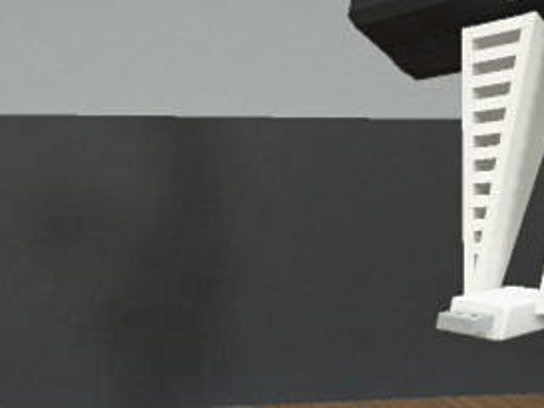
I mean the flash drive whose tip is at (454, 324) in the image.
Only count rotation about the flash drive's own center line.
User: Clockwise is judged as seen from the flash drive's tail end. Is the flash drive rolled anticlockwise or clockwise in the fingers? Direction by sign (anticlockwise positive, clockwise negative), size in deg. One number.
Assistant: +6.2
